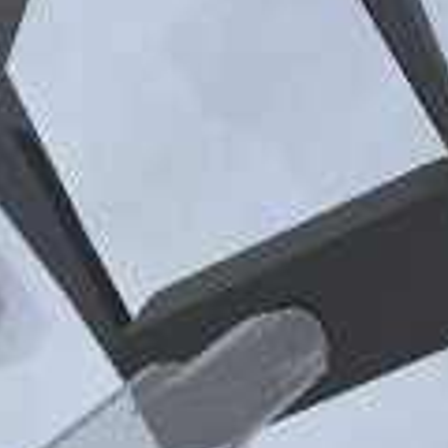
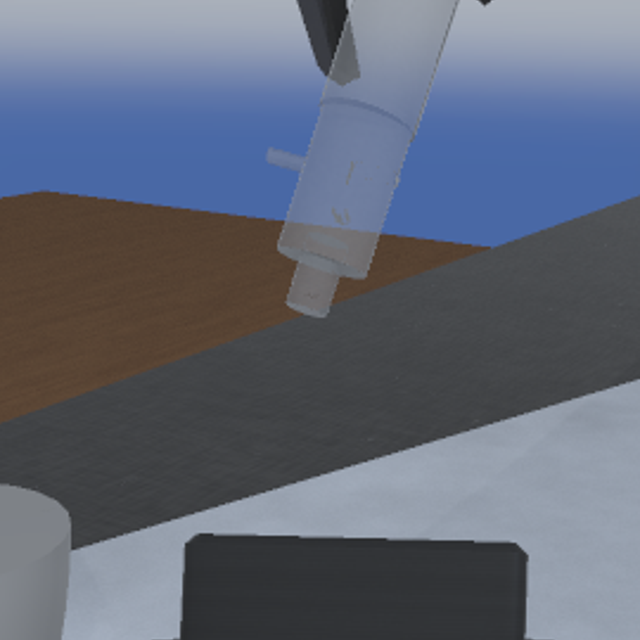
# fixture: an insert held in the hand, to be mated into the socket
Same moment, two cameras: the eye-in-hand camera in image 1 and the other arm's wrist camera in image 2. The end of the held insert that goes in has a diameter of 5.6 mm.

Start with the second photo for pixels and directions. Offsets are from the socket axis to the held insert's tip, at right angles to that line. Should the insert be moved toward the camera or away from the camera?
away from the camera
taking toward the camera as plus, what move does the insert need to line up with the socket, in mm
-5 mm
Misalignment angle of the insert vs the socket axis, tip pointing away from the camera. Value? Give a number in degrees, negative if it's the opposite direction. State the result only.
6
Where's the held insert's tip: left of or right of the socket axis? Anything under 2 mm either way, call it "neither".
Left
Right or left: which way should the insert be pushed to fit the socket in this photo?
It should be pushed to the right.
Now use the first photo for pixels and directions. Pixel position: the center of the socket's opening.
(296, 325)
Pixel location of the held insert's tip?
(299, 333)
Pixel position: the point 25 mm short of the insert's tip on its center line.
(186, 428)
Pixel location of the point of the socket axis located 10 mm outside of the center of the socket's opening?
(285, 352)
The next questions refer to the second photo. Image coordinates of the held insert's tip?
(305, 310)
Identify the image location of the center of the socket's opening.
(357, 542)
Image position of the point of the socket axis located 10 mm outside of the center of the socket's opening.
(360, 469)
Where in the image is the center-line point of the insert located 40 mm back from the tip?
(401, 15)
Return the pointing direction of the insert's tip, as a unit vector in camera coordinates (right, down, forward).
[-0.31, 0.95, 0.04]
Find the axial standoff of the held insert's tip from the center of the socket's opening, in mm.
30 mm
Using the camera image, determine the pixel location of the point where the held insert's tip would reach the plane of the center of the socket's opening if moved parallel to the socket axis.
(295, 536)
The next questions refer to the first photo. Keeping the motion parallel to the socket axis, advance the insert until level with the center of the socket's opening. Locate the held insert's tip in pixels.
(332, 256)
